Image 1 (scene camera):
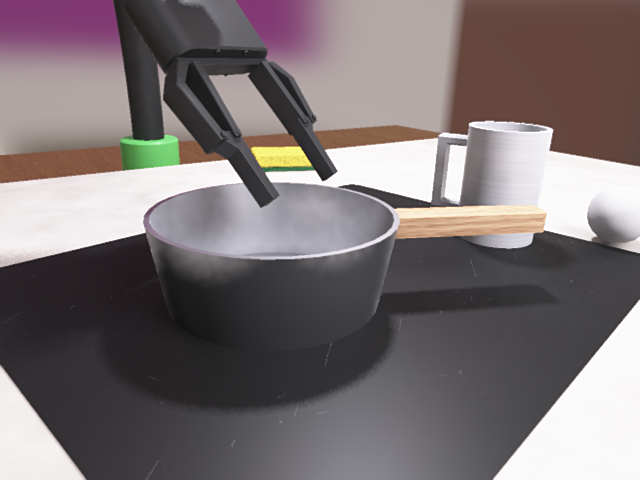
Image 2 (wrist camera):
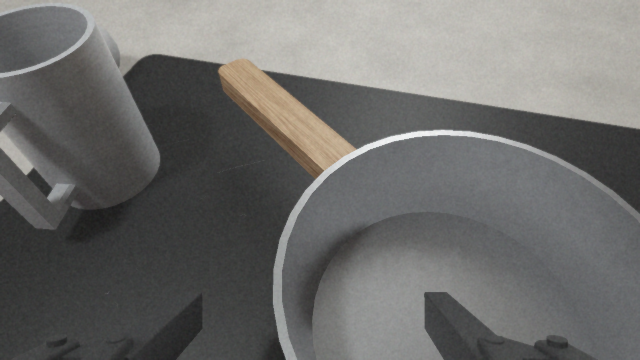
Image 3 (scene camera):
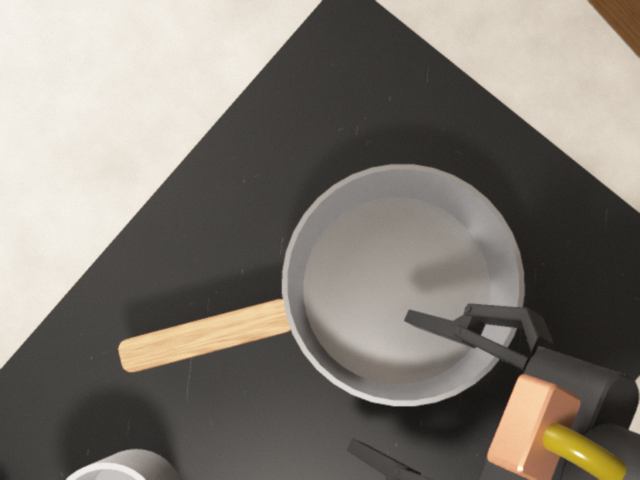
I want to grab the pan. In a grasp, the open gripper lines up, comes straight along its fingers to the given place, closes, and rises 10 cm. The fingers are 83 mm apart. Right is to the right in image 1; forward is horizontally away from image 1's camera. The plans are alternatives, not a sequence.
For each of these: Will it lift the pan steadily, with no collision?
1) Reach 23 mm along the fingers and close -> No
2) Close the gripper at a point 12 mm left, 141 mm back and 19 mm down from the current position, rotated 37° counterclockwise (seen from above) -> No
